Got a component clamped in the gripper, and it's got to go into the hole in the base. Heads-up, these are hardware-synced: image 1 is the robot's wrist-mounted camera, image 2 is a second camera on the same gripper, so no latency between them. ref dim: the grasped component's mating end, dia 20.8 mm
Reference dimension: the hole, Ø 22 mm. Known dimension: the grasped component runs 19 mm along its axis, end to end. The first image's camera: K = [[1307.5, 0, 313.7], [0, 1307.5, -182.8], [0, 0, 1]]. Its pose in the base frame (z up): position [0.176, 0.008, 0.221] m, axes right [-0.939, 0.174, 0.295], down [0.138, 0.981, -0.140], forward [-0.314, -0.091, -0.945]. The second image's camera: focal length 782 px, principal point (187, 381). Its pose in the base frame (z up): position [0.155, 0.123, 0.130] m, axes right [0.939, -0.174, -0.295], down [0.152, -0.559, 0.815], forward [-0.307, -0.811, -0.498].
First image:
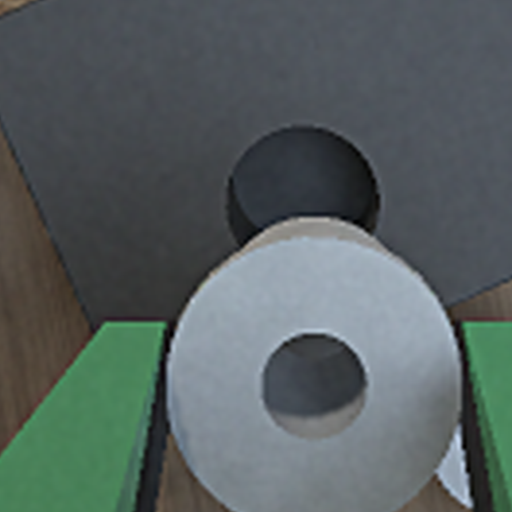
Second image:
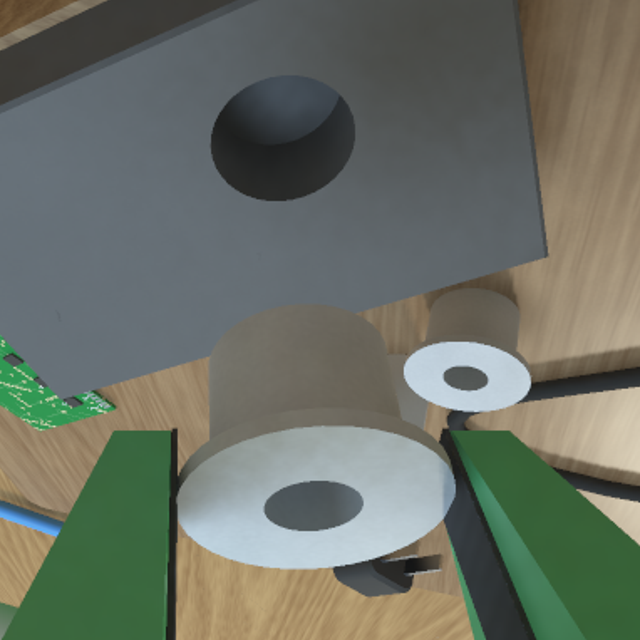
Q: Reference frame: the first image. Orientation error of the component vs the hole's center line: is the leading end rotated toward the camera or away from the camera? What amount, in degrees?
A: 0°

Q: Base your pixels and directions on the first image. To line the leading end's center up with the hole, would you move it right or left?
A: left

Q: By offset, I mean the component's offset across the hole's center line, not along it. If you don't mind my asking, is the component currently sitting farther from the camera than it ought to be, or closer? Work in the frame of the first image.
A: closer

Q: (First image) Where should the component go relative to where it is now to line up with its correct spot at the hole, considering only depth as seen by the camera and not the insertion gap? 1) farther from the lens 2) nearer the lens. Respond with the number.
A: 1

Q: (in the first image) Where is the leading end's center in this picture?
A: (314, 312)

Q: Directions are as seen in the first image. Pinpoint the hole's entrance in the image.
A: (302, 203)

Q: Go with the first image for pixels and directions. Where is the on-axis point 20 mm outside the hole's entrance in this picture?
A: (301, 248)

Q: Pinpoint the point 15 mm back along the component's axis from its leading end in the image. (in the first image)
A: (314, 369)

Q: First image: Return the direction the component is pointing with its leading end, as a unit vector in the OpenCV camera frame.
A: [0.00, 0.01, 1.00]

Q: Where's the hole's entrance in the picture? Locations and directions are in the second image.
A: (282, 142)

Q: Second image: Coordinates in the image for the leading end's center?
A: (297, 366)

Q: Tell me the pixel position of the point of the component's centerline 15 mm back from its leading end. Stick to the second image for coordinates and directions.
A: (309, 475)

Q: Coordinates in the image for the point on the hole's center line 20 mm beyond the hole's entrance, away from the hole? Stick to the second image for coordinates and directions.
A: (293, 227)

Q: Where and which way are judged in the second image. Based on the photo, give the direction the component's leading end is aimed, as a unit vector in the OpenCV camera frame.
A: [0.00, -0.77, 0.63]

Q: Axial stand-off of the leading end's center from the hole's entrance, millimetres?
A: 44 mm

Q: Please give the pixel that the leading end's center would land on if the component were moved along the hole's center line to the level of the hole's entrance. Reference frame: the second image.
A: (271, 147)

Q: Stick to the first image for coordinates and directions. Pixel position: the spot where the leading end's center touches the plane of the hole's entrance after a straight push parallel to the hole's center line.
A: (314, 197)
